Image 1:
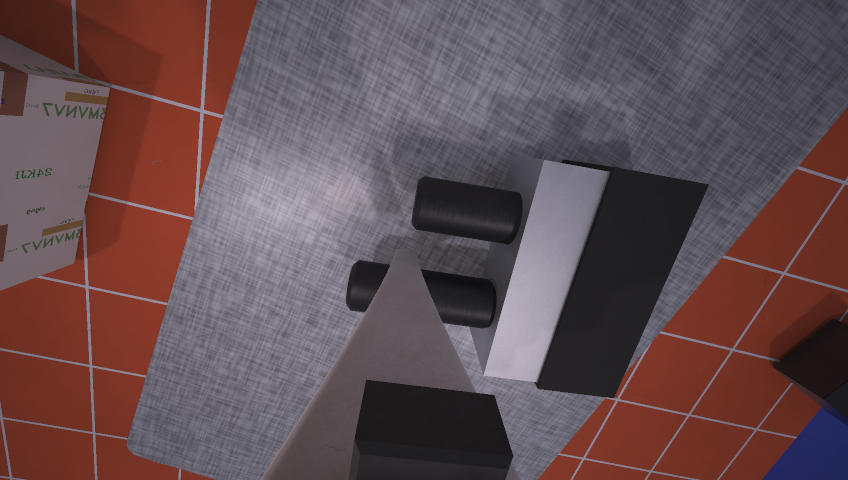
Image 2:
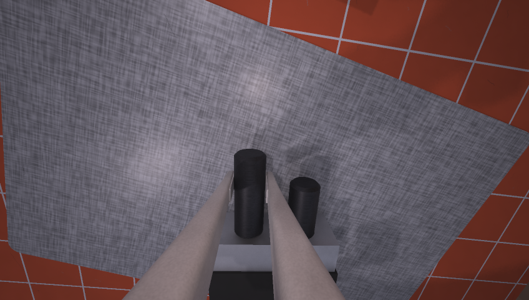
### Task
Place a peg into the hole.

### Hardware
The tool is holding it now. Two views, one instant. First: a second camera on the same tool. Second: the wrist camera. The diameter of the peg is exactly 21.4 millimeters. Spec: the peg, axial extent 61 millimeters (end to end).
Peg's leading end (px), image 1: (489, 304)
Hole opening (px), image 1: (489, 302)
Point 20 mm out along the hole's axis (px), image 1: (444, 296)
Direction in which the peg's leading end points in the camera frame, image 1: [0.98, 0.15, 0.08]
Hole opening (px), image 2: (248, 228)
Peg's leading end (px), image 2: (248, 229)
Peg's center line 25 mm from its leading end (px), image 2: (249, 200)
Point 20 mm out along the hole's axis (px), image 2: (249, 205)
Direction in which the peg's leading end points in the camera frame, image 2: [-0.04, 0.95, 0.31]
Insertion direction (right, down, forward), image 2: [-0.04, 0.95, 0.31]
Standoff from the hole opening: 0 mm
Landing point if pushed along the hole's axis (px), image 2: (248, 229)
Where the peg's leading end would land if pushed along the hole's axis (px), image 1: (489, 304)
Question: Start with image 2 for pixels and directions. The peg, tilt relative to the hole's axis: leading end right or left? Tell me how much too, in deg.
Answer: 0°
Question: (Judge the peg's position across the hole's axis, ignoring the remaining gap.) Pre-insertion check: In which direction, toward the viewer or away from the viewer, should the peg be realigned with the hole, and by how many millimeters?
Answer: Away from the viewer, 2 mm
